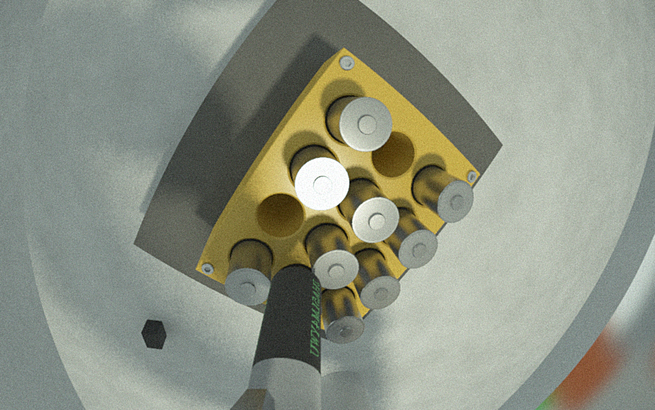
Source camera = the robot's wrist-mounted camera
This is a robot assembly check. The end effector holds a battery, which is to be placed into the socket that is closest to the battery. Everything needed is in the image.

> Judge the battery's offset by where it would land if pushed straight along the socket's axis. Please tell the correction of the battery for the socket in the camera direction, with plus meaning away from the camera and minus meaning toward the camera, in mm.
-18.5 mm

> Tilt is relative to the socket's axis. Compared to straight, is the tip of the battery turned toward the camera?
Yes

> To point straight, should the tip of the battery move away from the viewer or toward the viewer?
away

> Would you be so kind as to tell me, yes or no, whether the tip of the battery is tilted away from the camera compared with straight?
No

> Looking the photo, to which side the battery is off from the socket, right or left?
Right

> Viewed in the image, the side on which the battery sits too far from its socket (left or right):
Right

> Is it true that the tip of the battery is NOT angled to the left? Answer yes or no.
yes

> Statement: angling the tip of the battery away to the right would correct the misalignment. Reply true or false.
false
